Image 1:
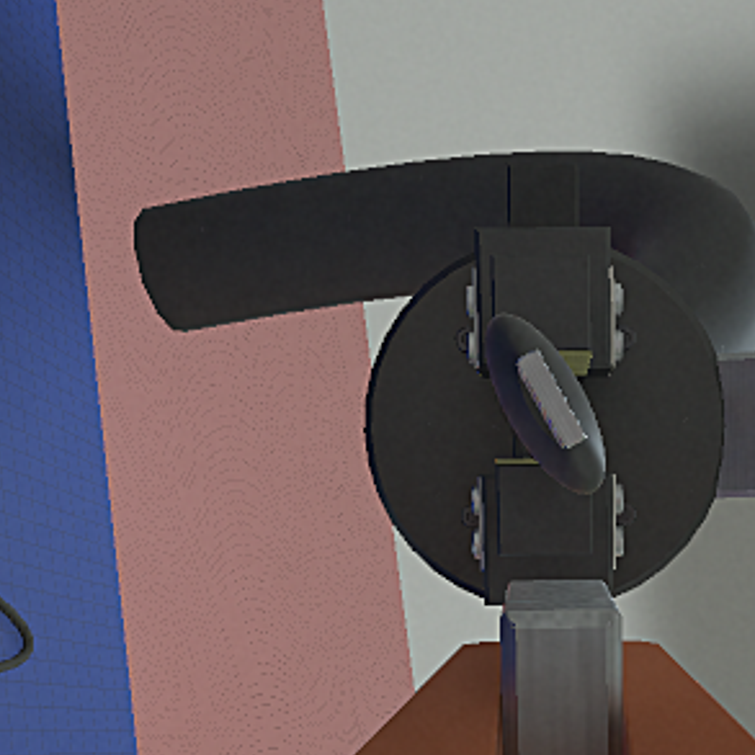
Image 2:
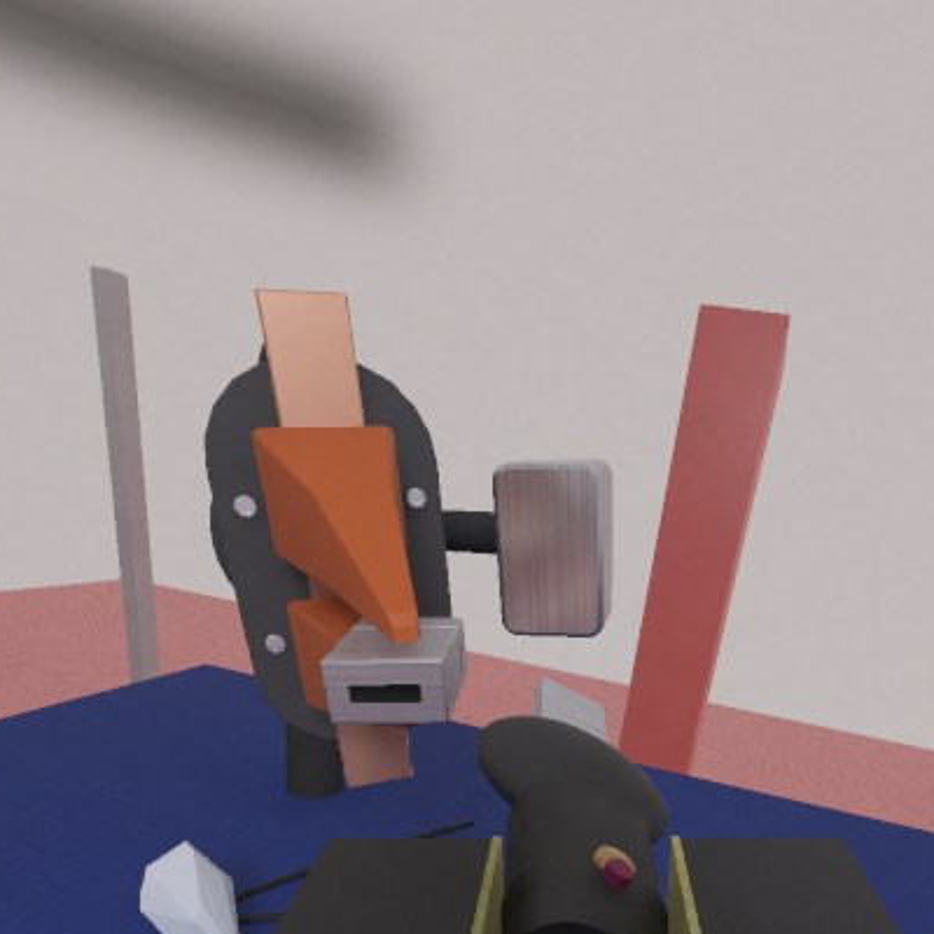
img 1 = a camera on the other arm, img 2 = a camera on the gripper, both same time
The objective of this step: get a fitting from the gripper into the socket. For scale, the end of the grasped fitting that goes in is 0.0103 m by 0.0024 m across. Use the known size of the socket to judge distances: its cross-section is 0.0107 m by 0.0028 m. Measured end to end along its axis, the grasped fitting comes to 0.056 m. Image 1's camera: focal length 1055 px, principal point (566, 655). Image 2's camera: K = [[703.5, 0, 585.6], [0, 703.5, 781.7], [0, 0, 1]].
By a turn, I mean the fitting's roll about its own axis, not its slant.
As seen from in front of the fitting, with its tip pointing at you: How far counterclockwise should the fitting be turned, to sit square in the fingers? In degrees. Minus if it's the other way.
-29

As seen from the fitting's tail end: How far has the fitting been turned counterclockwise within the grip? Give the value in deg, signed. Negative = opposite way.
-29
